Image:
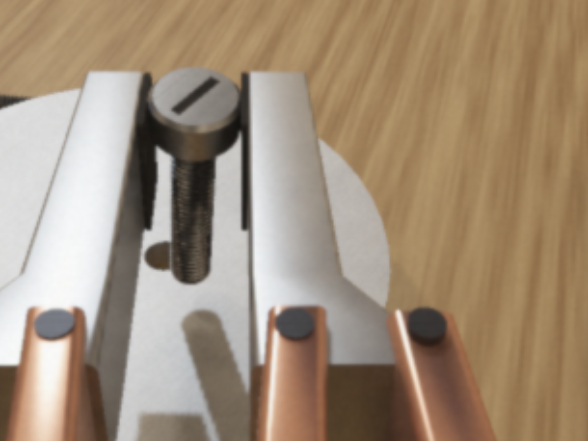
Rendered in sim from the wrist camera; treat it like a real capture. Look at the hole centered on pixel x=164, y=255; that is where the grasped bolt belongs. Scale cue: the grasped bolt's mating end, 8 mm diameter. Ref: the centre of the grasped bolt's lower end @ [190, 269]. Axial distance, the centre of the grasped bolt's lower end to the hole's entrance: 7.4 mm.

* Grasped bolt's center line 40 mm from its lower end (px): [194, 123]
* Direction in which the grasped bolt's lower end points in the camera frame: [-0.06, 0.72, 0.69]
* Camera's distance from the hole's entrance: 19.4 cm
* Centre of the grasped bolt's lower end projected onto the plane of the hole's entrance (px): [191, 295]
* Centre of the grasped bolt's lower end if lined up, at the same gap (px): [162, 230]
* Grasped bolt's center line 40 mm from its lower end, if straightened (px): [184, 104]

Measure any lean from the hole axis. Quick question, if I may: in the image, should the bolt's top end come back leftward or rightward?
It should come back 2° leftward.

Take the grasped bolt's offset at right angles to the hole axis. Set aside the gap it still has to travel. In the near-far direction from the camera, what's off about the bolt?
It's too near the camera.

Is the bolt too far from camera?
No

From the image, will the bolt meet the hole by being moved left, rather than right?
Yes

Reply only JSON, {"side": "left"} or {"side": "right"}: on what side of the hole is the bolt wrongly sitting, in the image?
{"side": "right"}

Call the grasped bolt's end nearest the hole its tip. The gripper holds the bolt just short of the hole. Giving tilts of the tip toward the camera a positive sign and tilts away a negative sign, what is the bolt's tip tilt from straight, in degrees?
-7°
